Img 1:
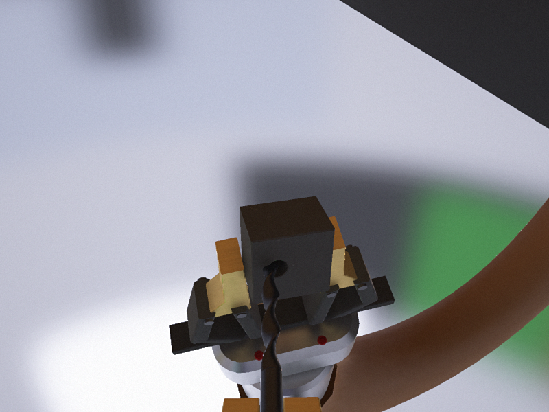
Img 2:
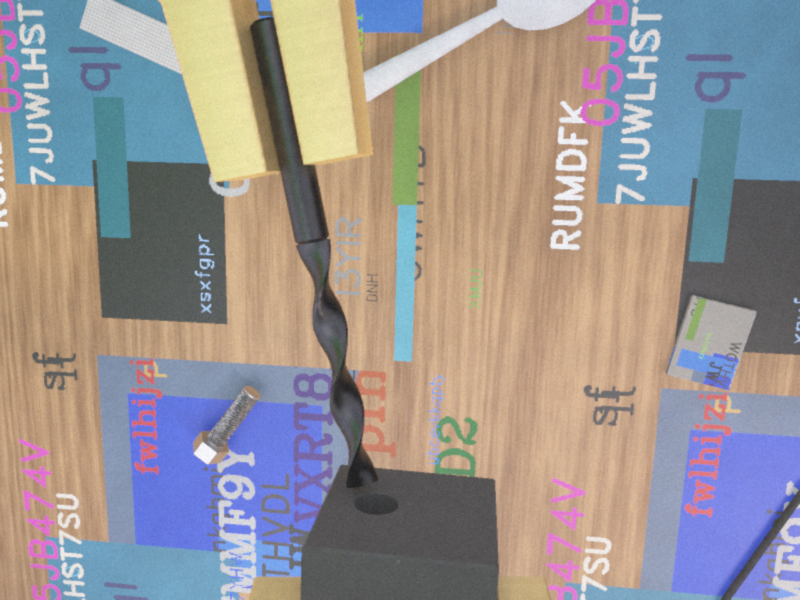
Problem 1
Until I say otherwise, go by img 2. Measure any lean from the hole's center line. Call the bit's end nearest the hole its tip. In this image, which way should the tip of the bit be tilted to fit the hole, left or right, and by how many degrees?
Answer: Left, 13 degrees
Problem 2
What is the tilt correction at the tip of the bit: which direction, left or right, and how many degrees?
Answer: Left, 13°
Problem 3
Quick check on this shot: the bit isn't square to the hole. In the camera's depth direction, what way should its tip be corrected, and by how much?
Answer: Away from the camera, 2°
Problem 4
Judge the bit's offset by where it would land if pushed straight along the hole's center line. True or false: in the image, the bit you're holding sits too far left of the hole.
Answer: True
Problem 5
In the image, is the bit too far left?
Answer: Yes
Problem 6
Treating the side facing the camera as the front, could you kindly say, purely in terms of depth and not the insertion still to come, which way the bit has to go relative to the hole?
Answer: Toward the front
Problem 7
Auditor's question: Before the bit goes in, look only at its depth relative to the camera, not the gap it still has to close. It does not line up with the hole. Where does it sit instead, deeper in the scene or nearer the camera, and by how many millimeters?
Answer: Deeper in the scene, 3 mm
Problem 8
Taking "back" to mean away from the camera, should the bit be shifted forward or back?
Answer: forward
